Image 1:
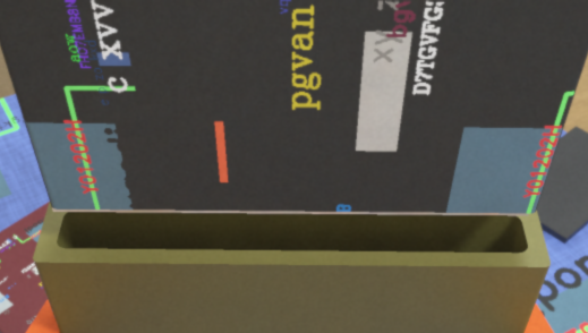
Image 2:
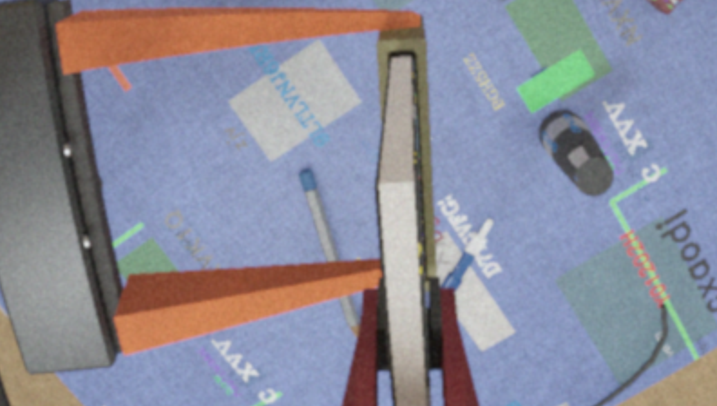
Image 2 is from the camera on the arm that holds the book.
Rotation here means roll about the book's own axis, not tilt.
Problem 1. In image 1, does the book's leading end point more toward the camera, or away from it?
away
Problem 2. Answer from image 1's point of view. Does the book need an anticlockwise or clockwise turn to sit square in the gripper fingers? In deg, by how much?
clockwise, 3 deg
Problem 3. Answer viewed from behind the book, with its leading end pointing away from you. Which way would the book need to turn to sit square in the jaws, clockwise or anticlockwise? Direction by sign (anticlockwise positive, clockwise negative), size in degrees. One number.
-3
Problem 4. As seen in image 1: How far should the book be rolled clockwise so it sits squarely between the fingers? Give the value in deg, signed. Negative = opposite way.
3
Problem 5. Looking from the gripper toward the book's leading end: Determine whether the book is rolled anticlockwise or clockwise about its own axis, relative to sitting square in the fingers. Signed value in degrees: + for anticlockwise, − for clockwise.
3
